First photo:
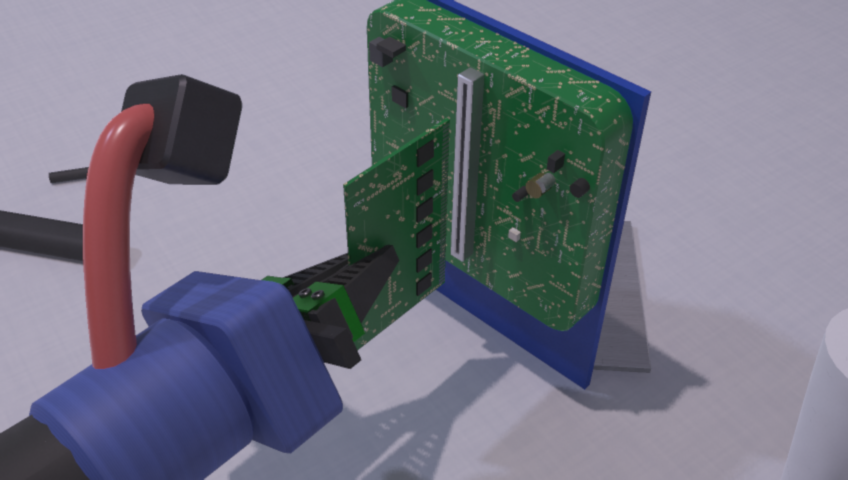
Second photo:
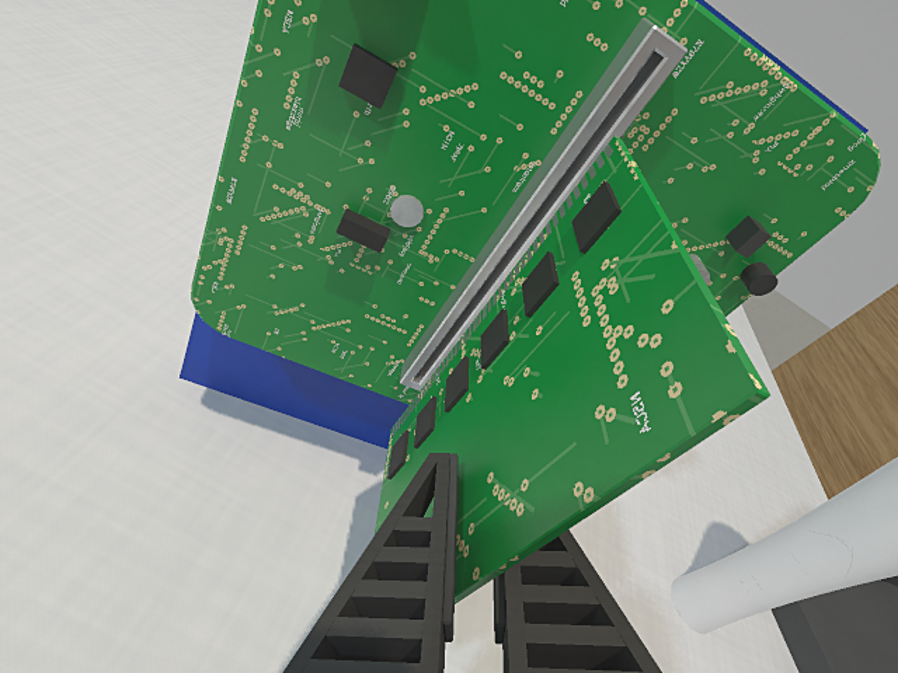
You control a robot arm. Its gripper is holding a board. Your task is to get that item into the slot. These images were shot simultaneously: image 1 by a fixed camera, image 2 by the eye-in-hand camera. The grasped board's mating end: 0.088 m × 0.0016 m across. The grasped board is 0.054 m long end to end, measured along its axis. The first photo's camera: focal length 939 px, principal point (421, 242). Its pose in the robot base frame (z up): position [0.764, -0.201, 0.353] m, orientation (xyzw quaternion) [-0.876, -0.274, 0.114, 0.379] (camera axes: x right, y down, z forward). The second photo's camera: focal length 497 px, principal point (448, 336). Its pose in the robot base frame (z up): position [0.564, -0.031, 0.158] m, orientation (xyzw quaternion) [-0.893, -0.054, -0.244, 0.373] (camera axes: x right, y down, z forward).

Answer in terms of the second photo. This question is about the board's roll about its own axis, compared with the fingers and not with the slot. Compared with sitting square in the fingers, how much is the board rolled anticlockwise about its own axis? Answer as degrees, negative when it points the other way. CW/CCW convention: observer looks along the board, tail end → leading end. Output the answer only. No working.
-30
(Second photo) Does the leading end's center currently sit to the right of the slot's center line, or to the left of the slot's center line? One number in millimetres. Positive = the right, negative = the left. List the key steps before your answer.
Leading end at (477, 320), slot at (506, 260)
Gap along the axis ≈ 7.9 mm
Pushed straight in, it lands at (477, 297)
Its miss has a component of 30.3 px to the left
Scale that way ≈ 4.61 px/mm
Offset = 30.3 / 4.61 = 6.6 mm
Final answer: -6.6
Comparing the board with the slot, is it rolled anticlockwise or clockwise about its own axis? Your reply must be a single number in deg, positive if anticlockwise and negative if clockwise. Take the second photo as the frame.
0
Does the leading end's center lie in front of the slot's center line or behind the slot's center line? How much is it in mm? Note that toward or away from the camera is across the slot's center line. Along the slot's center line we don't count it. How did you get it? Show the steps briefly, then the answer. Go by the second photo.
The second photo: leading end at (477, 320), slot at (506, 260)
The first photo: leading end at (446, 206), slot at (460, 175)
Let g be the gap along the axis, d the offset away from the second photo's camera, and s the offset to the right in the second photo
s ≈ -6.6 mm
In the second photo it looks 11.9 mm out along the axis: 0.55 g + 0.83 d + 0.05 s = 11.9
In the first photo it looks 11.8 mm out along the axis: 0.8 g + 0.19 d - 0.57 s = 11.8
Solving: g = 7.8 mm, d = 9.6 mm
Final answer: Behind, 9.6 mm
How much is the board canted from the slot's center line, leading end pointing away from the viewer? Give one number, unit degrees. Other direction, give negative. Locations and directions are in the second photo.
0
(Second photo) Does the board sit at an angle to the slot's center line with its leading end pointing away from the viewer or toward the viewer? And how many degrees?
0°
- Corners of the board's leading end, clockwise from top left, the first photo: (446, 121), (450, 123), (445, 278), (442, 277)
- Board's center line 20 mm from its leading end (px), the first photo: (412, 230)
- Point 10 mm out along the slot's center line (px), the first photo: (443, 187)
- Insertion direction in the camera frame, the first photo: [0.68, -0.50, 0.54]
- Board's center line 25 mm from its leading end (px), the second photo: (478, 411)
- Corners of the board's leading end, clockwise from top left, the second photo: (605, 146), (613, 151), (399, 426), (394, 424)
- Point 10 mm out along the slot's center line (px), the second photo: (509, 288)
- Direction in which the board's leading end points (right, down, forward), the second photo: [0.04, -0.67, 0.74]
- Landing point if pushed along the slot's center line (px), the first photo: (458, 197)
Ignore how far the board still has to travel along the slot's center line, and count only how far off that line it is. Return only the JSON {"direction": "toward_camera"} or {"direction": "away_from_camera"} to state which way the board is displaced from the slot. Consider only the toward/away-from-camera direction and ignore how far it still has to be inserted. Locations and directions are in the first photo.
{"direction": "away_from_camera"}
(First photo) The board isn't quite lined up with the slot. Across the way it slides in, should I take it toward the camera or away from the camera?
toward
